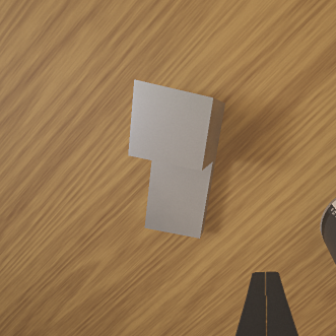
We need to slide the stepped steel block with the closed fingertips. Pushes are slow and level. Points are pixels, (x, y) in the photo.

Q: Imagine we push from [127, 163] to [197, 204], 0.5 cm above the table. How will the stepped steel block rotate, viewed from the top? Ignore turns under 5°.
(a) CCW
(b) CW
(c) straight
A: a
